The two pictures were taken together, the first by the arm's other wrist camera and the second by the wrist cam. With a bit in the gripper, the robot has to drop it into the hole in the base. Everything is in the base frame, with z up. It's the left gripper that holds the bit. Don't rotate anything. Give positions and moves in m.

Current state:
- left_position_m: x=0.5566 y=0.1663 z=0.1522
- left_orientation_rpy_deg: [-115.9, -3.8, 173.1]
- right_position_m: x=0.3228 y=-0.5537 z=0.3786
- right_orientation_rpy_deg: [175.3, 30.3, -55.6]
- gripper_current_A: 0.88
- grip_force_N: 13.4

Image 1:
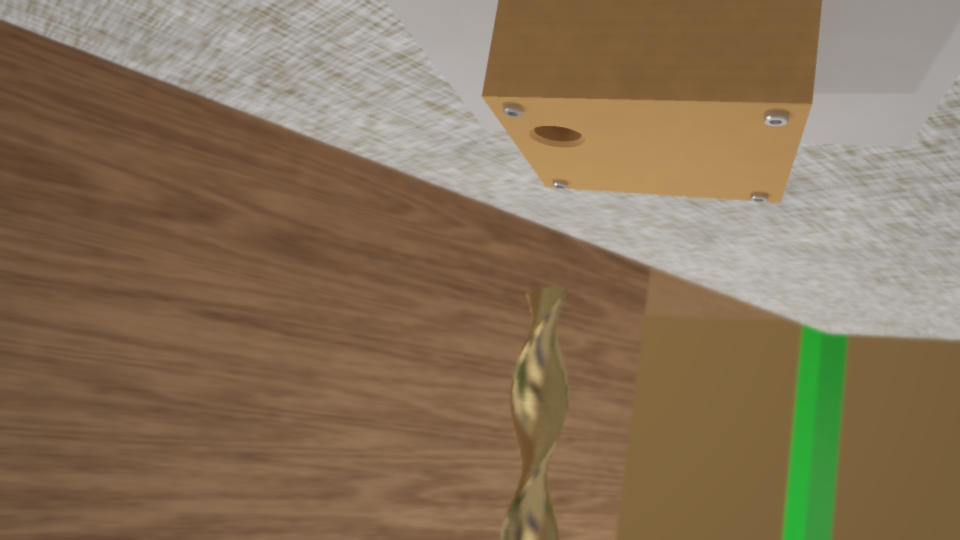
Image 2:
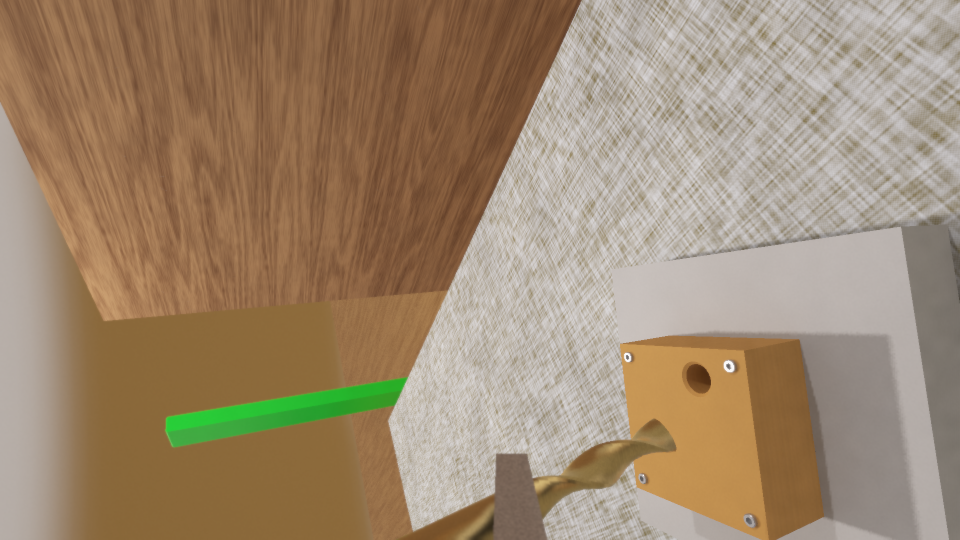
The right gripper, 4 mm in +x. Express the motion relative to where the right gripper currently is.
x=0.0040 y=0.0000 z=0.0000
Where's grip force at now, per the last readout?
13.4 N
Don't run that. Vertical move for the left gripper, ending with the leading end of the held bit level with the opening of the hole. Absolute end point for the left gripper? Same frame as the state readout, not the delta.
x=0.5566 y=0.1663 z=0.1130
